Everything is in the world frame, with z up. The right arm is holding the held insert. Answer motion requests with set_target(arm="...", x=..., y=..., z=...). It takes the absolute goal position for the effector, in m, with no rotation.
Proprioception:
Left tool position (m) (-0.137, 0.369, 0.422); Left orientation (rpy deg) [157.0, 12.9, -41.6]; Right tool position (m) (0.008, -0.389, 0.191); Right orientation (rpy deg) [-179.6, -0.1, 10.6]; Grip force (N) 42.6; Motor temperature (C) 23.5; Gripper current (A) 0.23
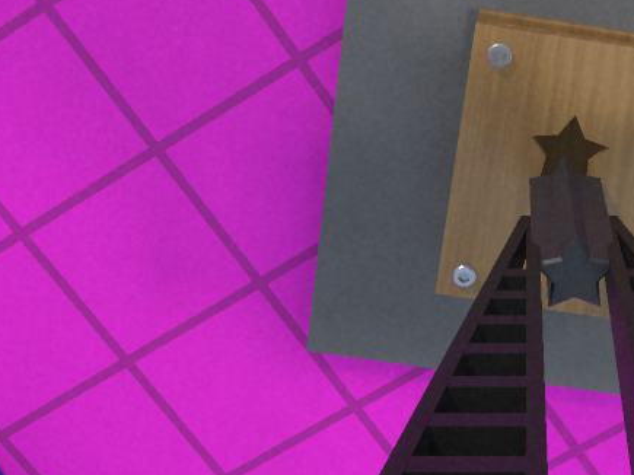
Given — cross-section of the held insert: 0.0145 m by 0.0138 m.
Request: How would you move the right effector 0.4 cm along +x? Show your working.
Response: Now at (0.008, -0.389, 0.191)
Move by (0.004, 0.000, 0.000)
x: 0.008 + 0.004 = 0.012
y: -0.389 + 0.000 = -0.389
z: 0.191 + 0.000 = 0.191
=> set_target(arm="right", x=0.012, y=-0.389, z=0.191)
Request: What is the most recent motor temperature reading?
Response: 23.5 C
